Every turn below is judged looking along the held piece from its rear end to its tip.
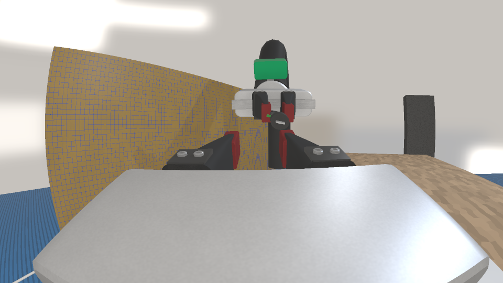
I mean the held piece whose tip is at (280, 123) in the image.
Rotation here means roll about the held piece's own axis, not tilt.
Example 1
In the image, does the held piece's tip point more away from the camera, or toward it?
toward
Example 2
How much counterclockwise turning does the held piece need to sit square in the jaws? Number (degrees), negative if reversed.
-11.3
